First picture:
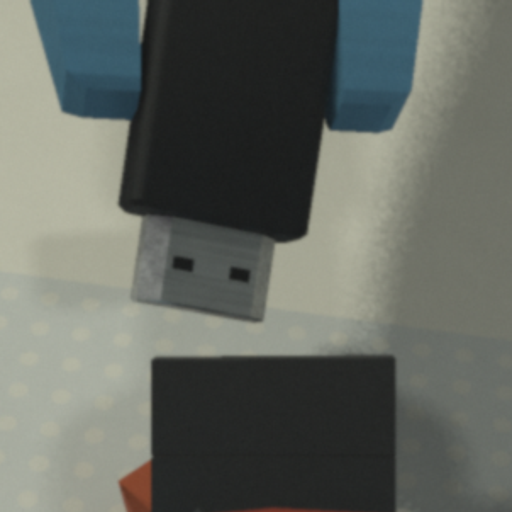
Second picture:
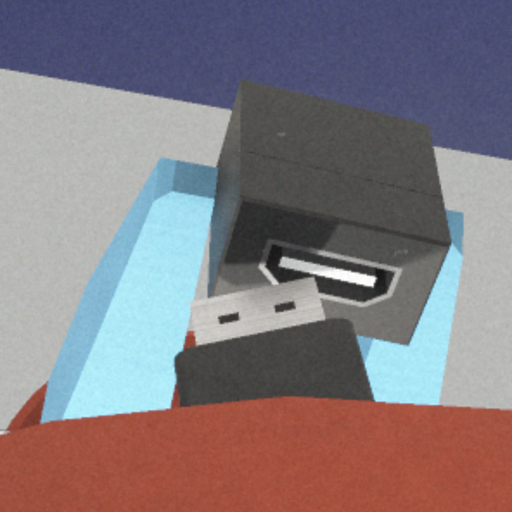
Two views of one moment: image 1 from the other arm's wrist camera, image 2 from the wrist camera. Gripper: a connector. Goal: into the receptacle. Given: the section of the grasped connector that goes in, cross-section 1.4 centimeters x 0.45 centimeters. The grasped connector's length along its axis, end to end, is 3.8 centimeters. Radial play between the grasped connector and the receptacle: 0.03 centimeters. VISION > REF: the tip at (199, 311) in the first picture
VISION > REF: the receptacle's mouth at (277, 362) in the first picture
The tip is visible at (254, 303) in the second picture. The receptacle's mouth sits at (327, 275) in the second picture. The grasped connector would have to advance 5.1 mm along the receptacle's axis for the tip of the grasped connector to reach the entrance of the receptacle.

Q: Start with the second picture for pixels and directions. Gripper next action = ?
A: Tilt the connector's back end 7.6° to the left and 4.3° nearer to the camera, pivoting on its tip. Twist it 23.6° clockwise, as seen from its back end. Move the connector 8 mm to the right. Then push it straight in.
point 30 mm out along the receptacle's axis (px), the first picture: (278, 77)
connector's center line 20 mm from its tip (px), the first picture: (227, 119)
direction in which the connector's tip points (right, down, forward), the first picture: [-0.15, 0.99, 0.05]
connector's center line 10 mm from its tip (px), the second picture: (267, 362)
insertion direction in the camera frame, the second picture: [-0.02, -0.65, 0.76]
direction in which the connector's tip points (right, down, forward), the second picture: [-0.16, -0.69, 0.70]
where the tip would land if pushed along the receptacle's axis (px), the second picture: (254, 276)
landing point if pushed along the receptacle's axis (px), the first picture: (199, 360)
